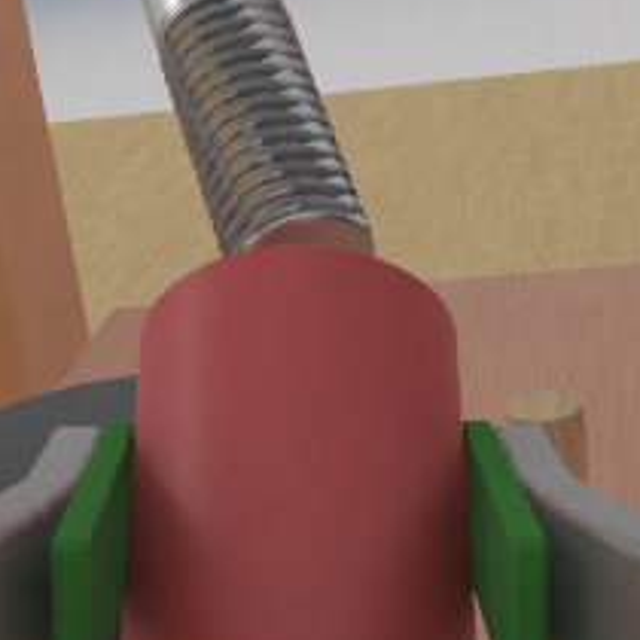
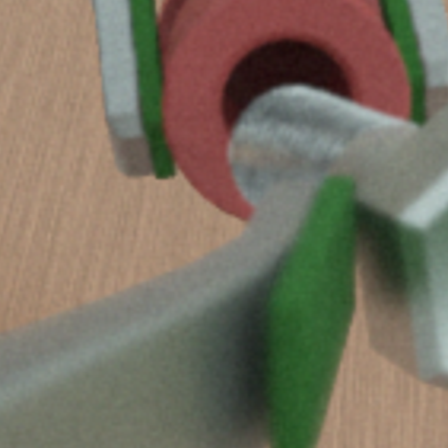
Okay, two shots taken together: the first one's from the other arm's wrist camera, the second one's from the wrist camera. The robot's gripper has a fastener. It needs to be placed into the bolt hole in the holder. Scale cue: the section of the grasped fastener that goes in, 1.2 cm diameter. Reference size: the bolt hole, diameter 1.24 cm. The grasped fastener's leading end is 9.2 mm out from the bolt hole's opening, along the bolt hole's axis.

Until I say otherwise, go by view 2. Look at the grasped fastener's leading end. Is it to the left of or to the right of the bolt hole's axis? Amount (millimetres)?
0.1 mm left

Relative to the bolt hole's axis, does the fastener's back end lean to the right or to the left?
Right

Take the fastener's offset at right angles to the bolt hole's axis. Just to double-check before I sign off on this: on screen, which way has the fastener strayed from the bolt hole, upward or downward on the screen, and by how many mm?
Downward, 2.7 mm

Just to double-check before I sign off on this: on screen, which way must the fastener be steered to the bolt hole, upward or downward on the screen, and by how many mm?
Upward, 2.7 mm
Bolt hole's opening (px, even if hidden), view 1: [298, 342]
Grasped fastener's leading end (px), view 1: [305, 268]
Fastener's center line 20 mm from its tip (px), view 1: [243, 91]
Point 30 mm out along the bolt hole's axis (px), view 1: [297, 53]
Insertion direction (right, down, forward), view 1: [0.01, 0.75, -0.66]
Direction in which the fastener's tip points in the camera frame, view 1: [0.27, 0.71, -0.65]
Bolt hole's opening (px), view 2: [287, 105]
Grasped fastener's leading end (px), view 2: [290, 150]
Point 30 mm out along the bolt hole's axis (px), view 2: [303, 161]
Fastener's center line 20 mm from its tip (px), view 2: [363, 184]
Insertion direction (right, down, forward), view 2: [-0.17, -0.07, 0.98]
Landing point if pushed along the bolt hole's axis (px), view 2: [286, 134]
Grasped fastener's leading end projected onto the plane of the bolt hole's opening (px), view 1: [305, 364]
